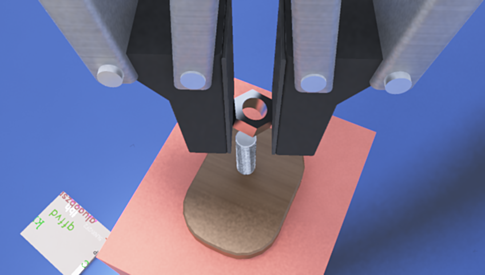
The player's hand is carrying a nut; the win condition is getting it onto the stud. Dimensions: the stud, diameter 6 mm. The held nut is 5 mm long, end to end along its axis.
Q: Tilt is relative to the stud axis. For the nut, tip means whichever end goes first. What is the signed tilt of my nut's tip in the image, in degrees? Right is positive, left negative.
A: -11°
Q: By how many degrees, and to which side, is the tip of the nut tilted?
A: 11° to the left
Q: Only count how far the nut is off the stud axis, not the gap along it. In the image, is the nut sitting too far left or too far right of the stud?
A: Right
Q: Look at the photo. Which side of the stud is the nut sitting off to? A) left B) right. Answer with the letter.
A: B
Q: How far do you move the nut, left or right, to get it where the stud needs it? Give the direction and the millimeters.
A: 1.1 mm left
